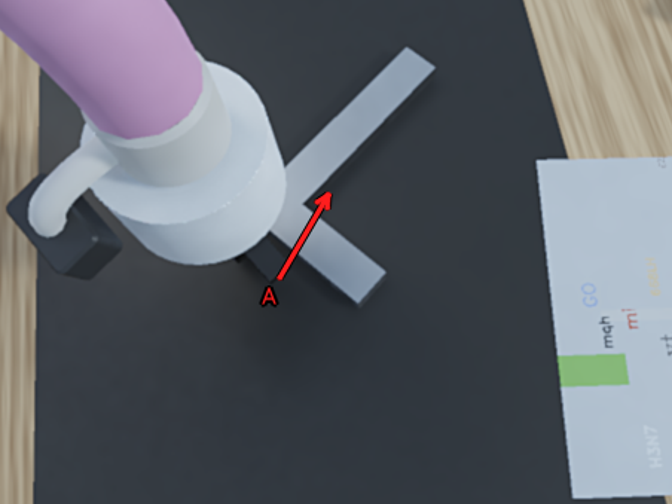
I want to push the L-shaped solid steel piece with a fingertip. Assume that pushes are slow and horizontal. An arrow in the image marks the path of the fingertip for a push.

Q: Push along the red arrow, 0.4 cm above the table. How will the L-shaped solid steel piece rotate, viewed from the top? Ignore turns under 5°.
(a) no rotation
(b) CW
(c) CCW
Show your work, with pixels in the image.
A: The push goes from (279, 277) to (328, 194).
In the image, it goes mostly up.
The center of mass is at (340, 173).
The push's line passes through the center of mass.
Pushing up, through the center of mass, slides it with almost no turn.
Answer: a
